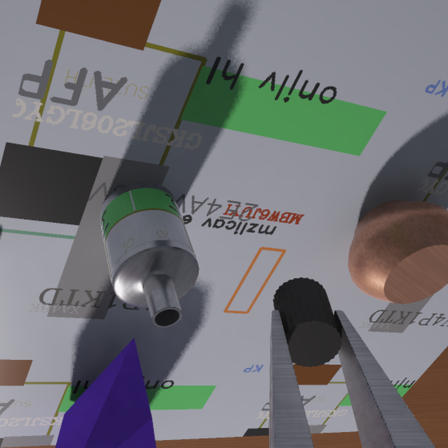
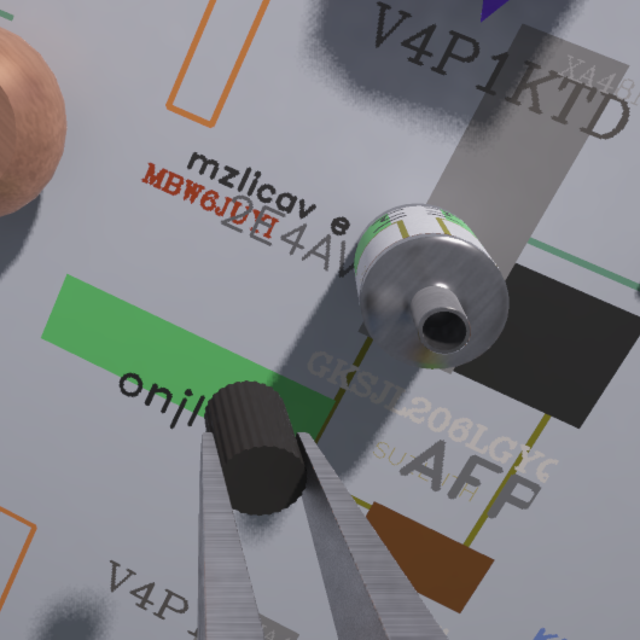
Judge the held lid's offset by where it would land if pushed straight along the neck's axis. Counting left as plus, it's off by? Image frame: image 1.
-43.2 mm
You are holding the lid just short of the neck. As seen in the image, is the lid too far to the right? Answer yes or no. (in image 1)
Yes
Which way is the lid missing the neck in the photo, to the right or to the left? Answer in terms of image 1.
It's missing it to the right.
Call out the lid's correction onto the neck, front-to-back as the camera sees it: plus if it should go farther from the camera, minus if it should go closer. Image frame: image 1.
+5.1 mm
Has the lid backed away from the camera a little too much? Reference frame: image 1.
No
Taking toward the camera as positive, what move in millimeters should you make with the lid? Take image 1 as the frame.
-5.1 mm
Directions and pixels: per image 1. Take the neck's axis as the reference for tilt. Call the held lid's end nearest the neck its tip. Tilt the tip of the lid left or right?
Left
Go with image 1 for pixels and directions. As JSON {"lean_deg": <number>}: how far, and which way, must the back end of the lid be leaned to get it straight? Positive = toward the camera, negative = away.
{"lean_deg": -15.9}
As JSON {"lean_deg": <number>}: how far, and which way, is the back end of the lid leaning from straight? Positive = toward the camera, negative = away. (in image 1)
{"lean_deg": 15.9}
